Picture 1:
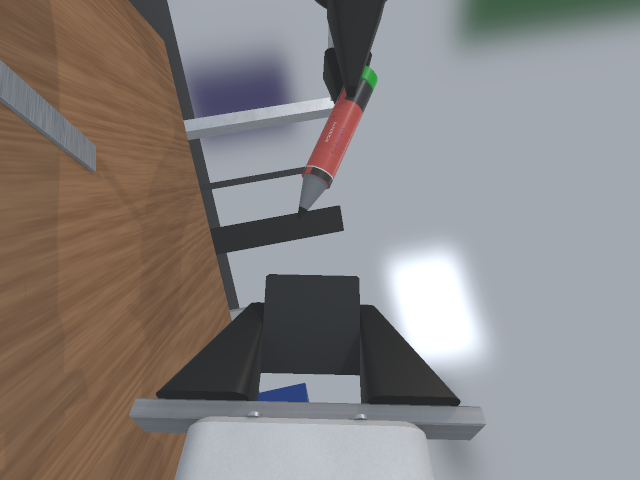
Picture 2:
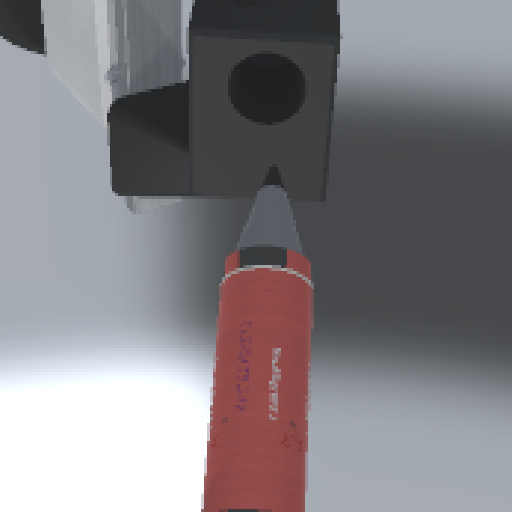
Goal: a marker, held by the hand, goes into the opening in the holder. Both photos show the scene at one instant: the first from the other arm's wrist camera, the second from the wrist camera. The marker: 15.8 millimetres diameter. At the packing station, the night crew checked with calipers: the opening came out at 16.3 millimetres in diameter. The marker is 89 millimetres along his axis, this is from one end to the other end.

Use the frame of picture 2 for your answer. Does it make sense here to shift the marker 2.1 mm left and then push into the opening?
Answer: Not yet. Tilt the marker's rear end 21.9° toward the camera, pivoting on its leading end. Then make that move, and slide it straight in.
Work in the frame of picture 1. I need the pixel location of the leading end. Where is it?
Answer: (298, 218)
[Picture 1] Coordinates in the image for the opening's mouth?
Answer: (296, 278)
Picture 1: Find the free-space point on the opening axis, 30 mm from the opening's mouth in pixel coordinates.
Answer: (299, 217)
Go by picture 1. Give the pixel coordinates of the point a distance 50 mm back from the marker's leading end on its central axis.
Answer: (337, 134)
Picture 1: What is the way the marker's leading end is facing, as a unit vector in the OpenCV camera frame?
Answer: [-0.39, 0.90, -0.20]
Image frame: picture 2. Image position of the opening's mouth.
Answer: (267, 89)
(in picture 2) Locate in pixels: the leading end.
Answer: (274, 168)
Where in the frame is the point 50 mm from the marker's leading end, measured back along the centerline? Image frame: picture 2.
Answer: (258, 426)
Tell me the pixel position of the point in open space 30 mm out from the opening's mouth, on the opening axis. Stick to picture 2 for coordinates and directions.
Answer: (262, 168)
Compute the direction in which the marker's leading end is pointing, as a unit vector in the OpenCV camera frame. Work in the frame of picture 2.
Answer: [0.04, -0.89, 0.45]
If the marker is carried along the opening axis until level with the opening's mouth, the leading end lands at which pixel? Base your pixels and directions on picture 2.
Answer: (277, 88)
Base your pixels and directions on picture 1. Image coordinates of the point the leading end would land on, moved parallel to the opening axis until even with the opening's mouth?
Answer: (296, 279)
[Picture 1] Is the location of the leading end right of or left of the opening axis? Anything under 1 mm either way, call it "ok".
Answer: ok
